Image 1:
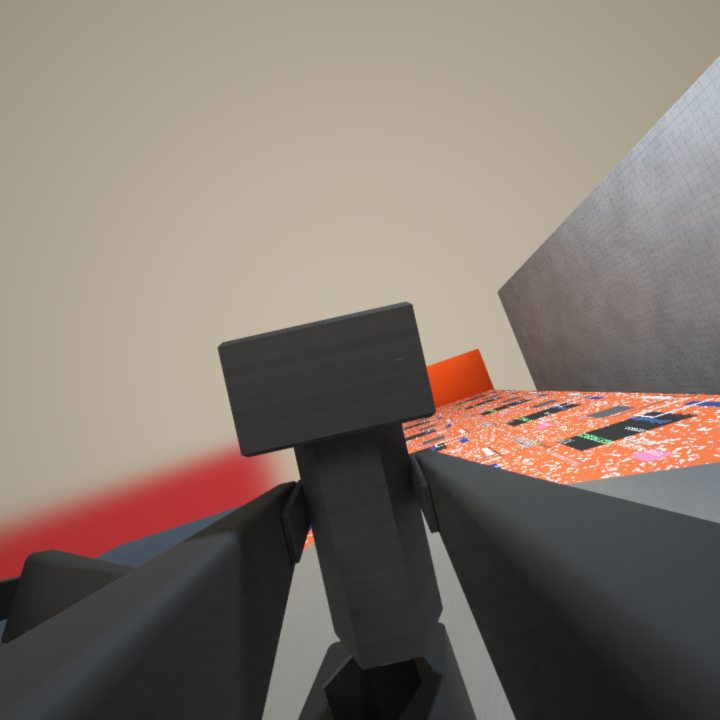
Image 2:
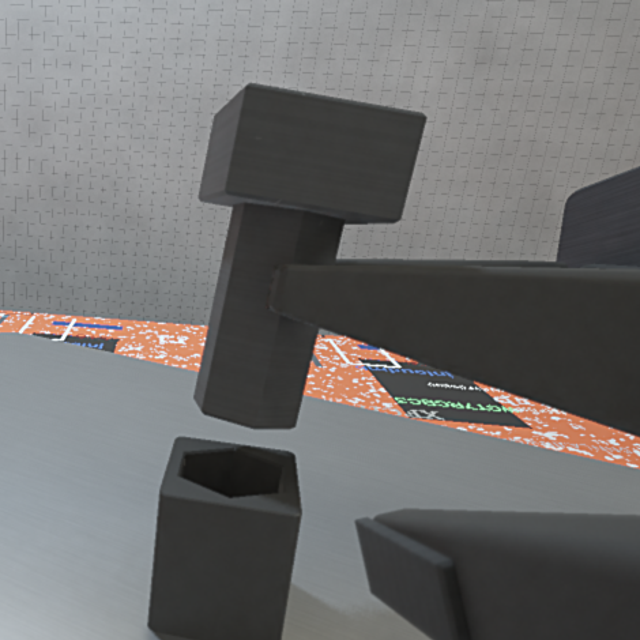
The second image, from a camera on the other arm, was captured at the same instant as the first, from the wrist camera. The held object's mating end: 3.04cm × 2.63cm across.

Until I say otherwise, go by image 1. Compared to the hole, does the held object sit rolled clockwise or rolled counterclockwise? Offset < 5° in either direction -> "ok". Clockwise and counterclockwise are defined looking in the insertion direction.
Counterclockwise
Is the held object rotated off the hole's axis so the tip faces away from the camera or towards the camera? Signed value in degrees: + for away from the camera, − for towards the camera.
8
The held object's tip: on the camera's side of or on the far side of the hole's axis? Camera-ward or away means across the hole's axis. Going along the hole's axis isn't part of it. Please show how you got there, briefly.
Image 1: tip at (389,624), hole at (374,677)
Image 2: tip at (241,415), hole at (232,470)
Let g be the gap along the axis, d the offset away from image 1's camera, and s the offset to the right in image 1
s ≈ 8.3 mm
In image 1 it looks 8.3 mm out along the axis: 0.83 g + 0.55 d - 0.02 s = 8.3
In image 2 it looks 0.8 mm across the axis (right is positive): -0.92 d - 0.4 s = 0.8
Solving: g = 13.2 mm, d = -4.5 mm
=> Camera's side
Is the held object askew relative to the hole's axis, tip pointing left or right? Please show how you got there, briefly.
Tip at (389,624)
50 mm back along its center line: (350,446)
If it were straight, that would be at (332,447)
The difference has a component of 15.8 px right
At about 3.57 px/mm, that's 15.8 / 3.57 = 4.4 mm
Its top leans asin(4.4 / 50) = 5° that way, so its tip points left
=> Left
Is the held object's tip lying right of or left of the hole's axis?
Right
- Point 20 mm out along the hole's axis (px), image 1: (351,603)
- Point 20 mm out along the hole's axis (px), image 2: (240,403)
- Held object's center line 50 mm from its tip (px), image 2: (281,238)
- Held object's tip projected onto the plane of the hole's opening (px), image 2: (236,457)
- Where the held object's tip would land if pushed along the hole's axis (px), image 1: (406,674)
